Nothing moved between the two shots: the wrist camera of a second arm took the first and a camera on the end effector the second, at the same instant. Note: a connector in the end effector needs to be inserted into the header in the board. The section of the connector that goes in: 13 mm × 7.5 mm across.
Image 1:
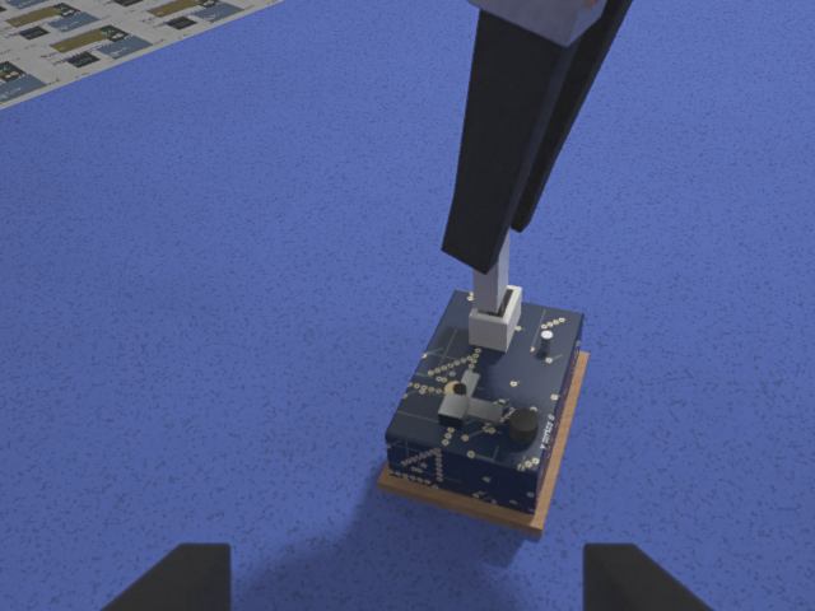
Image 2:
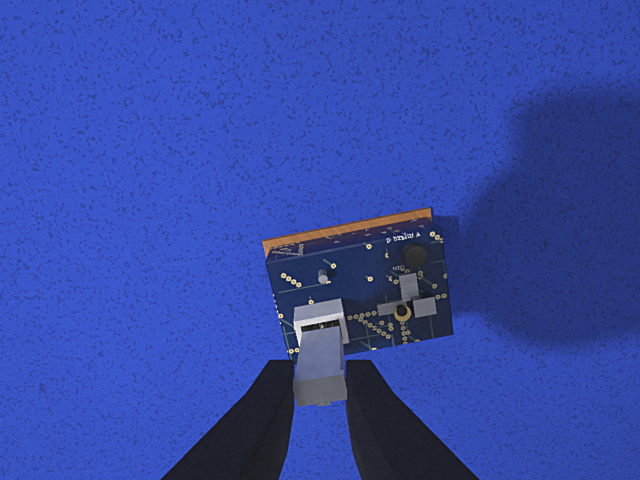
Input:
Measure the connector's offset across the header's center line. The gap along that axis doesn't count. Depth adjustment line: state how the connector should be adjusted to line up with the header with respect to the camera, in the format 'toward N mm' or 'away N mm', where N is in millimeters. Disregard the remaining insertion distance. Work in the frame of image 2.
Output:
toward 1.7 mm
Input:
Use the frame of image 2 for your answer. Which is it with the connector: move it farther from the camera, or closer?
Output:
Move it closer to the camera, 1.7 mm.
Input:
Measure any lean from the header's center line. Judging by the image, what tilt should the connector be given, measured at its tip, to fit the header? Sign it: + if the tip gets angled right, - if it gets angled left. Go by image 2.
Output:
-4°
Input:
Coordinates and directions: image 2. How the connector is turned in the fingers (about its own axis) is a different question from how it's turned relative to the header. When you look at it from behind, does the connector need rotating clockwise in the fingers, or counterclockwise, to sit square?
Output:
clockwise
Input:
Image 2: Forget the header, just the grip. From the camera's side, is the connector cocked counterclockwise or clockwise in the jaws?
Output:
counterclockwise
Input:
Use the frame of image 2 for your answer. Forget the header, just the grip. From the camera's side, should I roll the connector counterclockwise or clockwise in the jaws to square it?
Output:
clockwise
